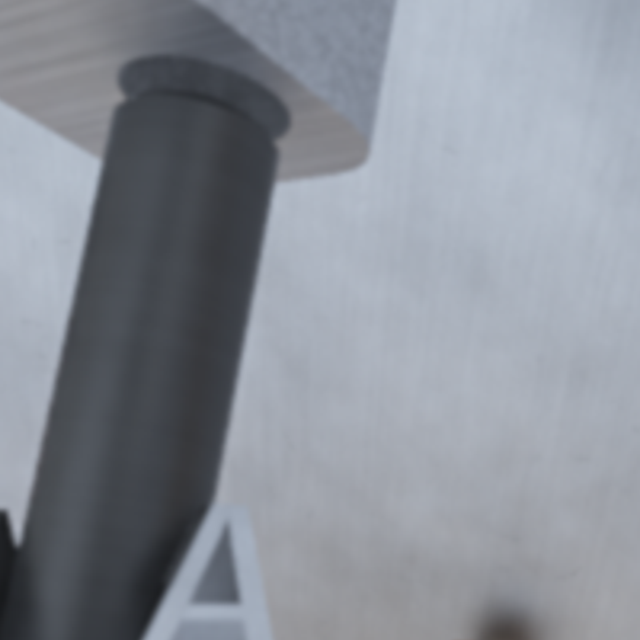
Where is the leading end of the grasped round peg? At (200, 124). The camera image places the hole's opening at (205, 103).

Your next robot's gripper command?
It's lined up and straight, so push it straight in.
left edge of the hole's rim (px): (116, 77)
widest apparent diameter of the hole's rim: 181 px
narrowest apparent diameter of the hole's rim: 76 px
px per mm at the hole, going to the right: 8.2
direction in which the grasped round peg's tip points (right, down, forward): [0.14, -0.97, 0.17]
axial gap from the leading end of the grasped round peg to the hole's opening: 3.1 mm
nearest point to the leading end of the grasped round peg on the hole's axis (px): (201, 125)
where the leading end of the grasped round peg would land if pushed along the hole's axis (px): (204, 102)
